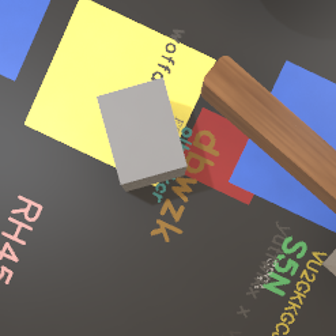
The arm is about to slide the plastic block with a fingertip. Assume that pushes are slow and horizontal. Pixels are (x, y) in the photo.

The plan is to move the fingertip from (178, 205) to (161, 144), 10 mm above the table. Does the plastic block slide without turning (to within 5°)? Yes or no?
No

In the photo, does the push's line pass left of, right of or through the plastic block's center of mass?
Right of it

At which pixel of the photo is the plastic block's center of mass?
(143, 138)

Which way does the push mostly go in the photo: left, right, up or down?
up
